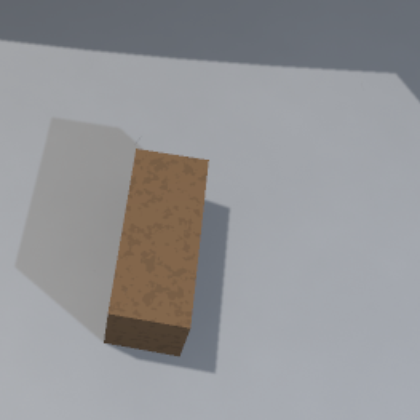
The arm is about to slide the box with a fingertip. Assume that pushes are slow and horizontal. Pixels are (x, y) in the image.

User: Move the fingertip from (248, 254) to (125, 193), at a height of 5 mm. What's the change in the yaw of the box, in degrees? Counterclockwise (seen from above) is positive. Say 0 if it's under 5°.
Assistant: 39
